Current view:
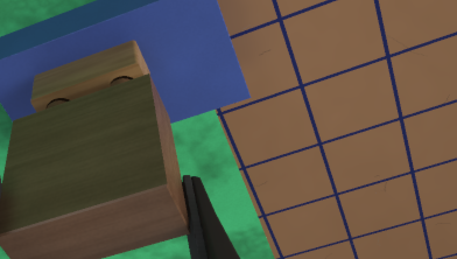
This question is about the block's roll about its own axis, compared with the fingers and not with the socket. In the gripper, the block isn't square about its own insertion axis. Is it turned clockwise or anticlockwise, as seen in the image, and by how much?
anticlockwise, 23°
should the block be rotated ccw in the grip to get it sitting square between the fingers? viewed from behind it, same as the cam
no
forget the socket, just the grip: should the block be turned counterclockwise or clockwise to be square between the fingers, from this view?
clockwise
